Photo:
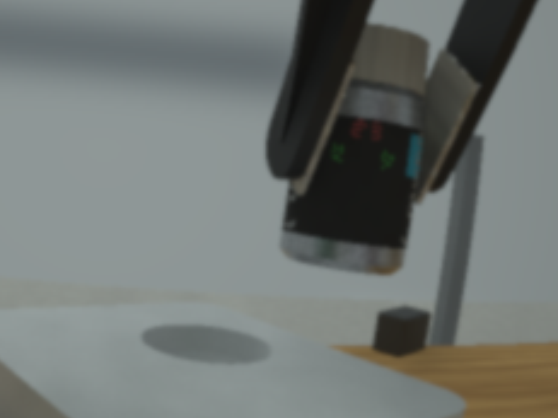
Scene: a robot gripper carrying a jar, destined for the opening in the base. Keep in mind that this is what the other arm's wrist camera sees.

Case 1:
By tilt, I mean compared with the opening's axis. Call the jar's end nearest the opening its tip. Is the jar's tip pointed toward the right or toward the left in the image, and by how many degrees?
Toward the left, 2°
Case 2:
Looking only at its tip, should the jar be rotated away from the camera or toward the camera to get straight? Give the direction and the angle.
Away from the camera, 4°
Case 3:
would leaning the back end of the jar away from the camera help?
no
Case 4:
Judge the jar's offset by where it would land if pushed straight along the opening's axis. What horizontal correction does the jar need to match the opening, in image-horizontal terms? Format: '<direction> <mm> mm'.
left 27.1 mm
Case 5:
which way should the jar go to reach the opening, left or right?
left
